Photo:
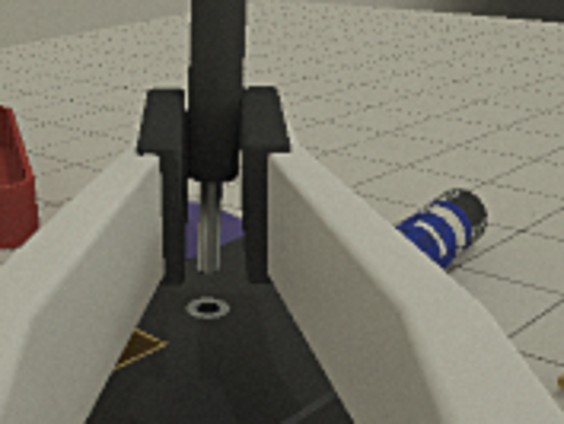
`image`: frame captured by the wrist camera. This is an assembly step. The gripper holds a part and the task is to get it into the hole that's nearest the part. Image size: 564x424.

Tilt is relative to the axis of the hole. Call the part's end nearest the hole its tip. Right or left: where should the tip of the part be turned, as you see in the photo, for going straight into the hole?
right
